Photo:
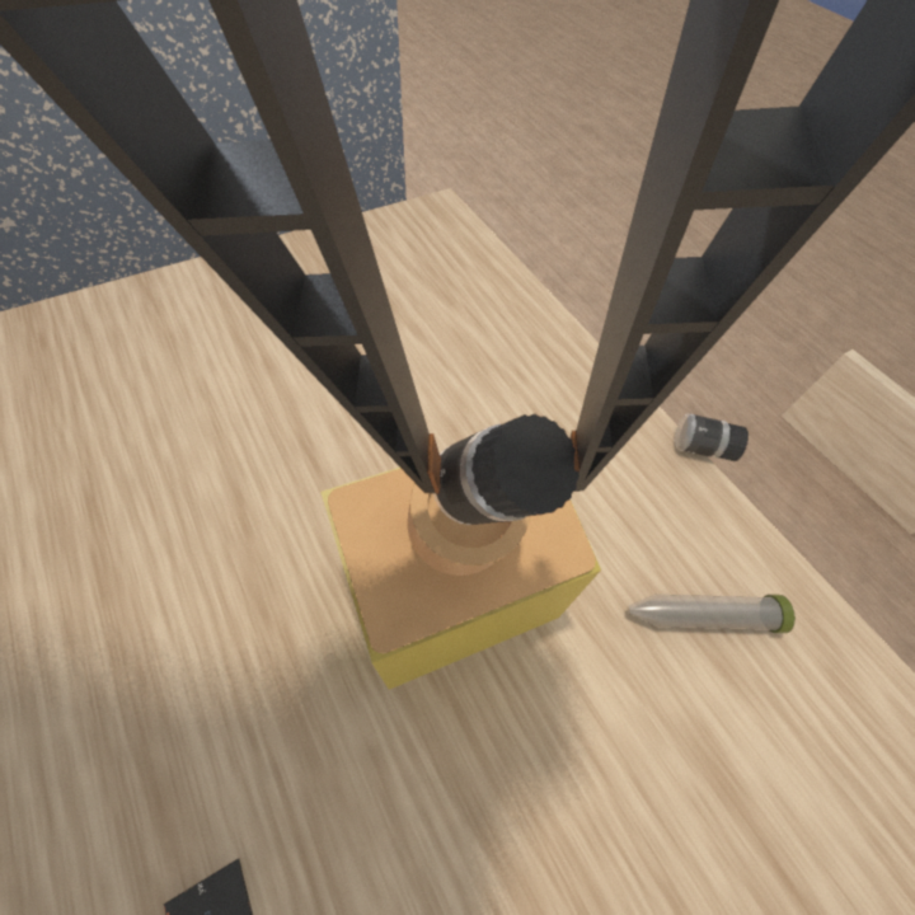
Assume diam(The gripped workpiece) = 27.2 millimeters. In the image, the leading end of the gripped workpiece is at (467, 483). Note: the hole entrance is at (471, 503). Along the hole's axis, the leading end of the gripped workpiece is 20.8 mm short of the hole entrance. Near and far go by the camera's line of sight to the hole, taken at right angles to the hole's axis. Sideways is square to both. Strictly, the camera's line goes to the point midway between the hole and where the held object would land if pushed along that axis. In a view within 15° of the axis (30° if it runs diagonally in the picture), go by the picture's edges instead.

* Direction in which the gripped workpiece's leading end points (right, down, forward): [-0.44, 0.17, 0.88]
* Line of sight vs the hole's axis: 16°
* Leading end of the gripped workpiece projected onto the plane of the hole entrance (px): (459, 498)
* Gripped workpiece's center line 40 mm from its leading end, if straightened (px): (490, 439)
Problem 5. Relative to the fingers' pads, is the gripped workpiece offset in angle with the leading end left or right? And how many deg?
Left, 30°
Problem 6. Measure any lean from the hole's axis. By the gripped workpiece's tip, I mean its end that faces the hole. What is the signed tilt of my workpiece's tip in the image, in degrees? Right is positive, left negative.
-19°
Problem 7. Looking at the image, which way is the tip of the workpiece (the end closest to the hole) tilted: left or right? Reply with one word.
left
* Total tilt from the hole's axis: 19°
